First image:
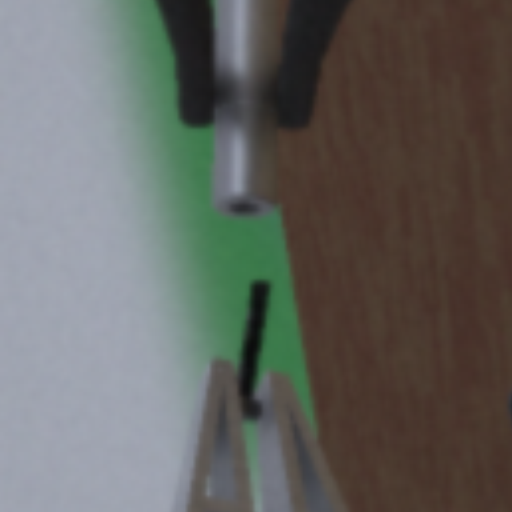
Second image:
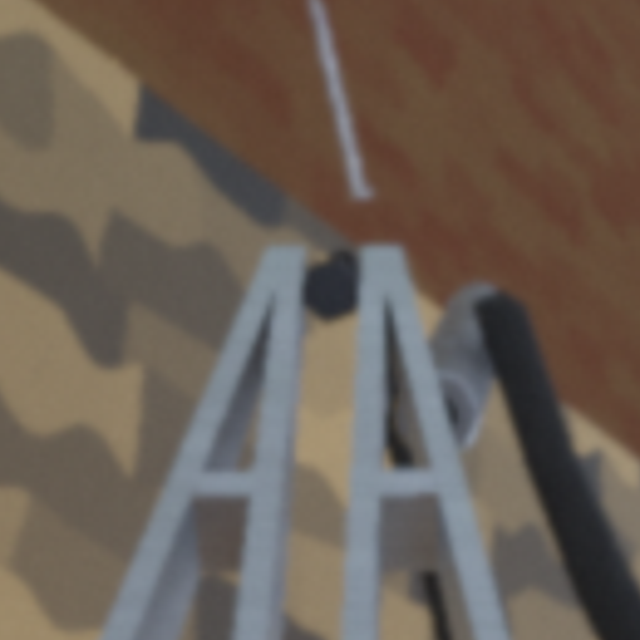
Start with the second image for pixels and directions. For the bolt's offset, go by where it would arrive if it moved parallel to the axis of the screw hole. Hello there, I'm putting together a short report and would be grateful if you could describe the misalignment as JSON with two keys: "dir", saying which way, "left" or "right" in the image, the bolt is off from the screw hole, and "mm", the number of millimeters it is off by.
{"dir": "left", "mm": 8.0}
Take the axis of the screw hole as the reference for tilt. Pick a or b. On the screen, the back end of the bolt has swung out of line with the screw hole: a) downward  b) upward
b
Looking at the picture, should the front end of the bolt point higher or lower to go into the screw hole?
higher
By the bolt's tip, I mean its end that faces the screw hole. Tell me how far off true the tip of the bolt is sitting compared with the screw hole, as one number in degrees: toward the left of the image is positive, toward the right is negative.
7°
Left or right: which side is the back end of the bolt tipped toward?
Right
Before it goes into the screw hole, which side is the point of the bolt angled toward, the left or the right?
It's angled toward the left.
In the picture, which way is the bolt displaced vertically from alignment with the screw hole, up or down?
Up
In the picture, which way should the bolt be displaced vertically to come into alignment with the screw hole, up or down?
Down
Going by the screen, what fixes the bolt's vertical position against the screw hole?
Bring it lower
